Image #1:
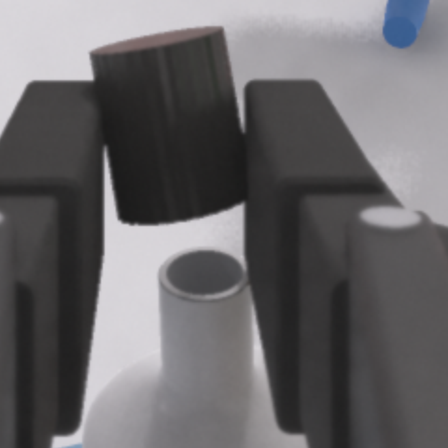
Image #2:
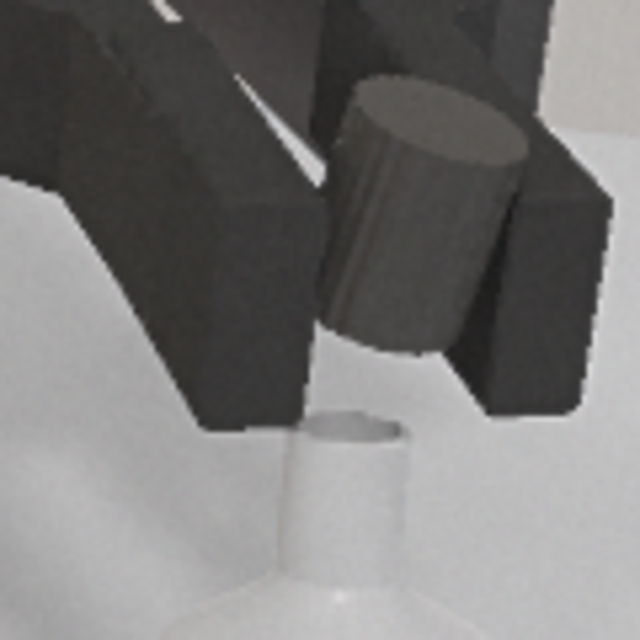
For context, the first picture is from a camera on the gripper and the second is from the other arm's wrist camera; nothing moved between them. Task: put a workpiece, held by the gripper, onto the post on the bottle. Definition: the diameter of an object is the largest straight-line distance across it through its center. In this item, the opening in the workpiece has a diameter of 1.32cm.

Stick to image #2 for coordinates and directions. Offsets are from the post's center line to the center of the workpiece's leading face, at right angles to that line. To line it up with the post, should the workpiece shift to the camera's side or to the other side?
the camera's side
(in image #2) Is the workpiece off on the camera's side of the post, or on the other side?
the other side
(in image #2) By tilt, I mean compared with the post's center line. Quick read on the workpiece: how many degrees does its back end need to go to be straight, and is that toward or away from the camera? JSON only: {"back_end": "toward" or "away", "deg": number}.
{"back_end": "away", "deg": 14}
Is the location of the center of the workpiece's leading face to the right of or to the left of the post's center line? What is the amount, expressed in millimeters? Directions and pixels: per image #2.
right, 1 mm
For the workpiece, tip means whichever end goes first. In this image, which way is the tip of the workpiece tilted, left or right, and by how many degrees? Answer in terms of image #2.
Left, 14 degrees
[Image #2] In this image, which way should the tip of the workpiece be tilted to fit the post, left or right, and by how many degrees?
Right, 14 degrees
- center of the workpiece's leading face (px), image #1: (185, 204)
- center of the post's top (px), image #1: (204, 272)
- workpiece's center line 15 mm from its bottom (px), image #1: (163, 80)
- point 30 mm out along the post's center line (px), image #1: (197, 46)
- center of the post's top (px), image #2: (350, 428)
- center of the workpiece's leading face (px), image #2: (372, 308)
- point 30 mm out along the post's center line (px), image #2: (377, 107)
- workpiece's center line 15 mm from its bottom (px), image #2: (424, 167)
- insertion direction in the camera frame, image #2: [-0.11, 0.98, 0.19]
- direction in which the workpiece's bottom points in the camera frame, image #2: [-0.36, 0.85, 0.37]
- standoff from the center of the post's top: 11 mm
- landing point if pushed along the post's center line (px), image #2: (363, 420)
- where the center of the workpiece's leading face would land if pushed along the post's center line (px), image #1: (188, 284)
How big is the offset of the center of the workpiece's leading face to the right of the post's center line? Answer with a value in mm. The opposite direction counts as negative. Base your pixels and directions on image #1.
-2
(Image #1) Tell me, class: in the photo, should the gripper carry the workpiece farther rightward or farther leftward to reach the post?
It should carry it farther rightward.
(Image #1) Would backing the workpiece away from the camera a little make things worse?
No
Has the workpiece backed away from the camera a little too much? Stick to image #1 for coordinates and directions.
No
